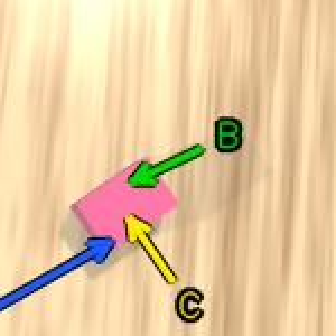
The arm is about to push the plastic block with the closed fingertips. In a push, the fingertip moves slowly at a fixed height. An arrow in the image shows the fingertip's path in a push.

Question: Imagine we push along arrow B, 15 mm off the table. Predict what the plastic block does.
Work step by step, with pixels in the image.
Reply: The push goes from (200, 149) to (133, 181).
In the image, it goes mostly left.
The center of mass is at (122, 205).
The push's line passes above the center of mass.
Pushing left, above the center of mass, turns it counterclockwise.
Answer: It slides, and turns counterclockwise by about 20° (seen from above).
